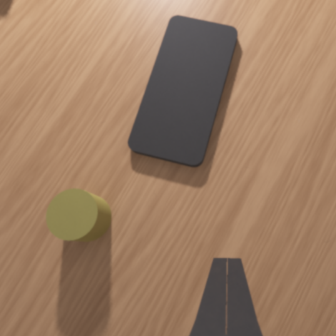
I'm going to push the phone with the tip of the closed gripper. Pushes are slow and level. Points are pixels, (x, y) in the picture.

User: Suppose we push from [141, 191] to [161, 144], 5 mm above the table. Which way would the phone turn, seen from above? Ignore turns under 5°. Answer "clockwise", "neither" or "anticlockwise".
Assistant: neither
